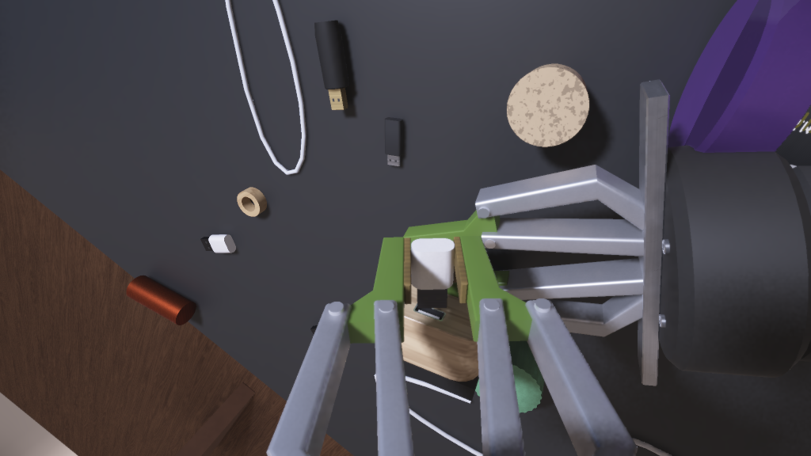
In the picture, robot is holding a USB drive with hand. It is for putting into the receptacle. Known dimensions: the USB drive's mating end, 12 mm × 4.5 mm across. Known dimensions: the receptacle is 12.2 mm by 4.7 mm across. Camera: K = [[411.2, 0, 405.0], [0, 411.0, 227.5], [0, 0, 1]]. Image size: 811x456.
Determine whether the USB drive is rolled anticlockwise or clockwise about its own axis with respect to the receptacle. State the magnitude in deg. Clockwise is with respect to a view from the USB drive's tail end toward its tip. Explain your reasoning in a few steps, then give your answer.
Across its tip, its midline runs from (417, 304) to (446, 304)
Matched to the receptacle, that would run from (418, 300) to (445, 308)
So it's rolled about 22° anticlockwise
Answer: Anticlockwise, 22 degrees
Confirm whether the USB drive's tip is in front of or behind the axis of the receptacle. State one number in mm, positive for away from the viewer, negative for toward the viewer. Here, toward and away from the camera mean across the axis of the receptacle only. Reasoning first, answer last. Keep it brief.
Tip at (431, 304), receptacle at (429, 311)
Gap along the axis ≈ 8.5 mm
Pushed straight in, it lands at (429, 319)
Its miss has a component of 7.5 px toward the viewer
Scale that way ≈ 1.65 px/mm
Offset = 7.5 / 1.65 = 4.5 mm
Answer: -4.5
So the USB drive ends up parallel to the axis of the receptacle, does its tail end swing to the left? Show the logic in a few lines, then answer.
Tip at (431, 304)
30 mm back along its center line: (432, 246)
If it were straight, that would be at (443, 245)
The difference has a component of 9.9 px to the left
At about 2.7 px/mm, that's 9.9 / 2.7 = 3.7 mm
Its tail end leans asin(3.7 / 30) = 7° that way, so its tip points to the right
Answer: No
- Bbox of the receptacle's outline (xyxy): [414, 303, 444, 320]
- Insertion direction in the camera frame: [-0.10, 0.84, 0.54]
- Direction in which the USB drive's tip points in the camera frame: [0.02, 0.83, 0.56]
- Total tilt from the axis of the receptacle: 8 degrees
